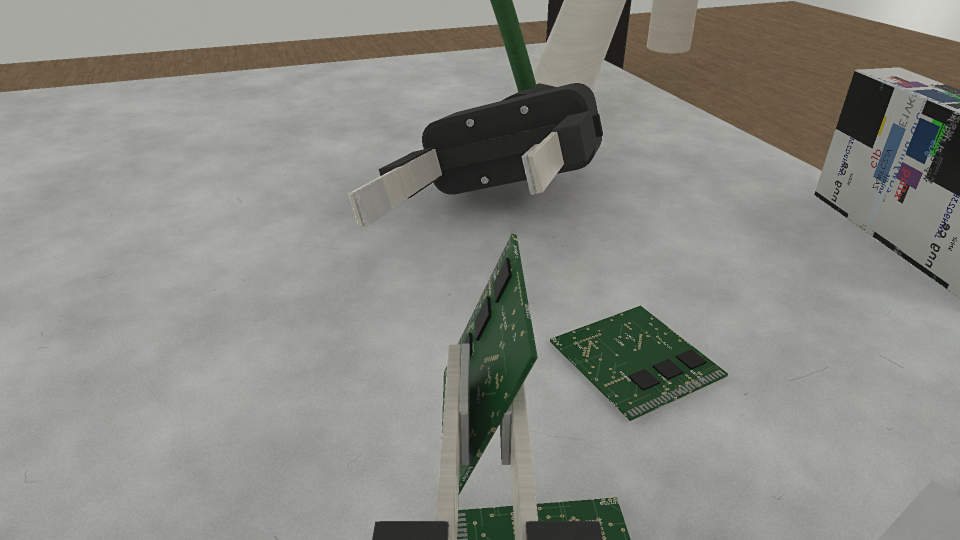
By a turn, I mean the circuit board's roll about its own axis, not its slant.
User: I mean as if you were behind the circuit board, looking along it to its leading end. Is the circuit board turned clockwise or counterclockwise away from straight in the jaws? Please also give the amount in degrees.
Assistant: 22° clockwise
